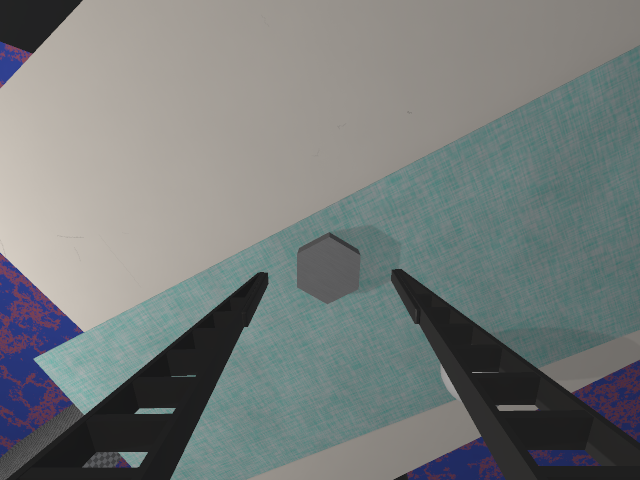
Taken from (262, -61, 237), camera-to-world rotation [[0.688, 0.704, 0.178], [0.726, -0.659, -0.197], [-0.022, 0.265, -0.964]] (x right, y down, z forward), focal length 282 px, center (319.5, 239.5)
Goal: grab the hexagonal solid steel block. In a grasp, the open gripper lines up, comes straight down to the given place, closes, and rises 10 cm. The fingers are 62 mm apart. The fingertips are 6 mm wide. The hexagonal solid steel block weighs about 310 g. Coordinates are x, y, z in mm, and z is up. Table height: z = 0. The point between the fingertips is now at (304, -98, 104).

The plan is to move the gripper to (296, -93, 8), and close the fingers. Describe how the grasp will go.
The fingers miss it, and close on air.

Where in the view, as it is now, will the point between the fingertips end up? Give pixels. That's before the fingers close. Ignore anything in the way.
(326, 220)

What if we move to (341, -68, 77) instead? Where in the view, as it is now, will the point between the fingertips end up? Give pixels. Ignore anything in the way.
(408, 269)

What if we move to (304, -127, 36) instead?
(300, 265)

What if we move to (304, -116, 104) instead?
(304, 297)

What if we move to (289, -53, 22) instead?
(359, 181)
